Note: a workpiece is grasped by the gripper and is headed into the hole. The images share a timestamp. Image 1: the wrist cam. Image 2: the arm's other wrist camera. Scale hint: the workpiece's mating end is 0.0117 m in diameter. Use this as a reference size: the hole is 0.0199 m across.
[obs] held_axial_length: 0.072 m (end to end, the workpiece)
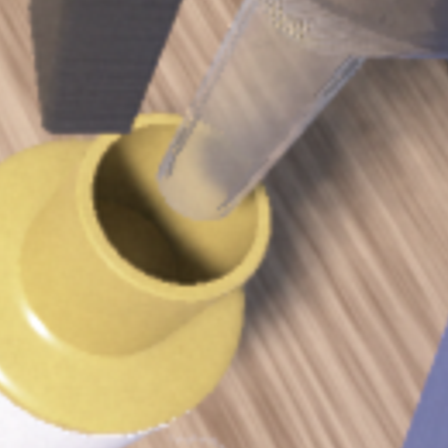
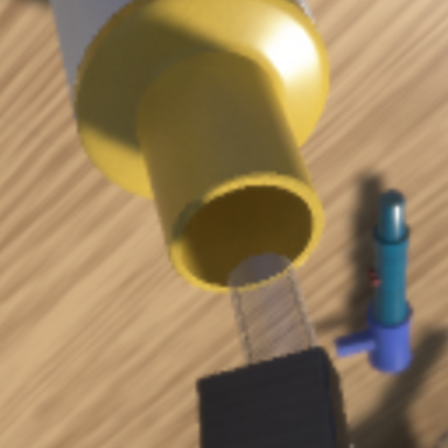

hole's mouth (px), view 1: x=175, y=202
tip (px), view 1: x=199, y=181
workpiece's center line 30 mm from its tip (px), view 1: x=289, y=49
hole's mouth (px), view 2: x=246, y=238
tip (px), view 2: x=261, y=275
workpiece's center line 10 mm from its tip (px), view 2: x=275, y=333
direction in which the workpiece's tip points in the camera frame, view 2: [-0.14, -0.85, 0.50]
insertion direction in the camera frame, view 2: [-0.16, -0.80, 0.58]
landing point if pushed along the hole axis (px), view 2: x=248, y=237
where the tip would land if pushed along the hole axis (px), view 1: x=175, y=205

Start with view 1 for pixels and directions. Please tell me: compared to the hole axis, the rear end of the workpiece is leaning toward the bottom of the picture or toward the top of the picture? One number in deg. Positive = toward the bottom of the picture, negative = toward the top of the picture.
-3

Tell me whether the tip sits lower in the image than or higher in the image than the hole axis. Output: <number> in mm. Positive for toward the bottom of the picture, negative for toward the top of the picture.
+0.3

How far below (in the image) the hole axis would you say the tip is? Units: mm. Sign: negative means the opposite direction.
+0.3

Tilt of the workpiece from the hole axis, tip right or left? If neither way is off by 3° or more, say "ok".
right

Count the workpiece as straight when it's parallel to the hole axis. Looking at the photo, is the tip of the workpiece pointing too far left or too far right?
It's pointing too far right.
